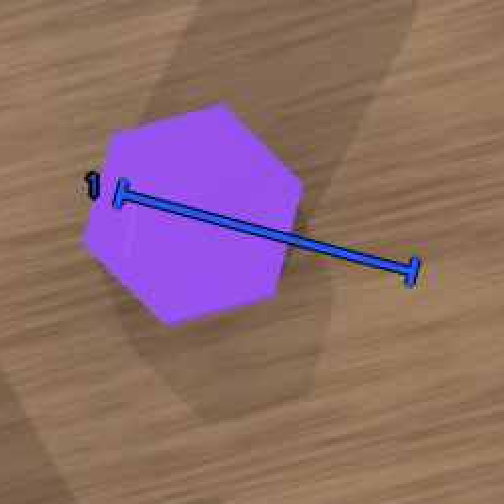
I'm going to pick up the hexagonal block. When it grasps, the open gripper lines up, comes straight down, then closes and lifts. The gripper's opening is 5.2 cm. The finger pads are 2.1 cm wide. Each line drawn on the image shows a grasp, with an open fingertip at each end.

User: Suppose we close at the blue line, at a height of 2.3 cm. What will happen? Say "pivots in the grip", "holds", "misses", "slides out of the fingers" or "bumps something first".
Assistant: bumps something first
